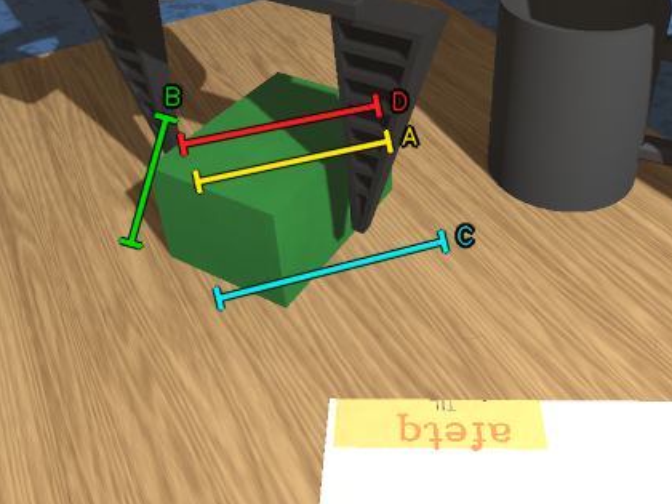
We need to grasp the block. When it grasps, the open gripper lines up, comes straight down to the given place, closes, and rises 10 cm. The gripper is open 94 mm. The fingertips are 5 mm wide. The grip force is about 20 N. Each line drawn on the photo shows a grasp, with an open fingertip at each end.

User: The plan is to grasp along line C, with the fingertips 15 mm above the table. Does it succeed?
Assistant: No.
